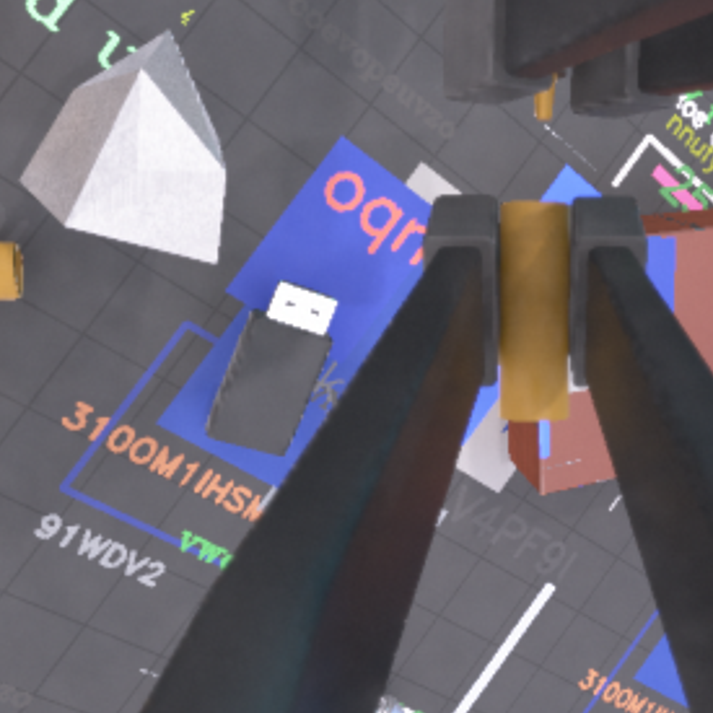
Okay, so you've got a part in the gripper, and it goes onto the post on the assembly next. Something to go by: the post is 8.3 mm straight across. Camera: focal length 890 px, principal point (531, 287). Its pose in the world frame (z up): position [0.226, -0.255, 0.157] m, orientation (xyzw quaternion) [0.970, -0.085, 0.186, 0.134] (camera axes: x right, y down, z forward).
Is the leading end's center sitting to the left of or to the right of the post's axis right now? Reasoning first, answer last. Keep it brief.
Leading end at (534, 203), post at (543, 119)
Gap along the axis ≈ 14.2 mm
Pushed straight on, it lands at (535, 119)
Its miss has a component of 8.7 px left
Scale that way ≈ 5.95 px/mm
Offset = 8.7 / 5.95 = 1.5 mm
Answer: left
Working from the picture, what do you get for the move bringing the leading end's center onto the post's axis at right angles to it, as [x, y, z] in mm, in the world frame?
[1.3, -0.1, 0.7]
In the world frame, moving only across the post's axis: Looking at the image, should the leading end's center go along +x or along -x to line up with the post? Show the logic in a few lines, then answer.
Move right ≈ 1.5 mm, along [0.91, -0.12, 0.39]
Move to the far side ≈ -0.1 mm, along [0.35, -0.29, -0.89]
x: 1.5 × 0.91 + -0.1 × 0.35 = 1.3 mm
Answer: +x
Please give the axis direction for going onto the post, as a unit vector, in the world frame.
[0.22, 0.95, -0.22]
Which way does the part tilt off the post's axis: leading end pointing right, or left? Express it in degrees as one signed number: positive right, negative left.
0
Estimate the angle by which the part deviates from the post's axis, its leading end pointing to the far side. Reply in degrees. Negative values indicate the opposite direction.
0
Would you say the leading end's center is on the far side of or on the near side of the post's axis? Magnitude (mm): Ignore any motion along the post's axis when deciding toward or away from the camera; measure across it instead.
Hard to tell from this view: probably between 3.0 mm to the near side and 7.0 mm to the far side. A closer look or another angle would help.
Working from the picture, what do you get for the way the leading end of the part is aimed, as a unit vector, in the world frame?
[0.22, 0.95, -0.22]
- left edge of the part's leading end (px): (499, 203)
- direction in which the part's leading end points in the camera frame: [0.00, -1.00, 0.00]
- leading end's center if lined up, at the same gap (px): (543, 203)
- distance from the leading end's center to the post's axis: 1.5 mm
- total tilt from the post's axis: 0°
